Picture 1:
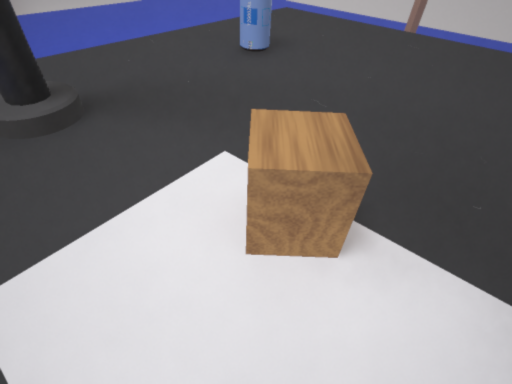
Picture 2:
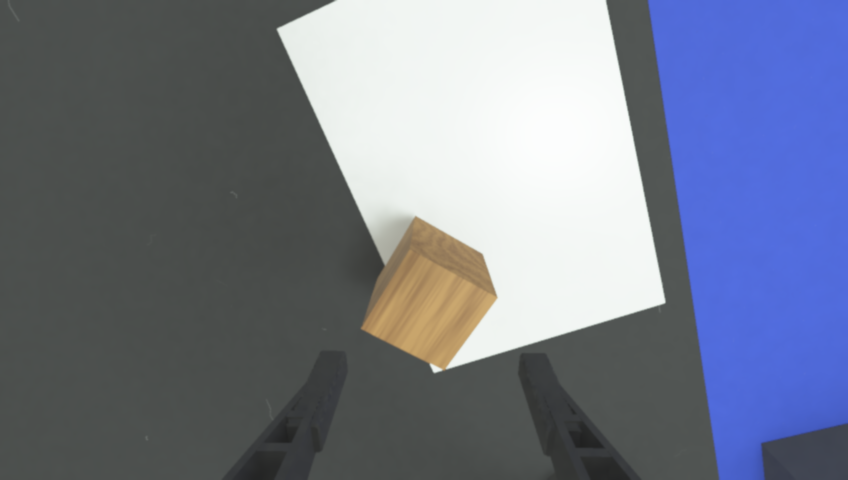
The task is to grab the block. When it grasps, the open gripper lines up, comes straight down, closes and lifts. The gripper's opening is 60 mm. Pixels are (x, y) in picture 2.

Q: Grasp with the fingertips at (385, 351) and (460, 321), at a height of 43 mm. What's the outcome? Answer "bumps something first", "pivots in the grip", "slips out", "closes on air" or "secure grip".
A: bumps something first
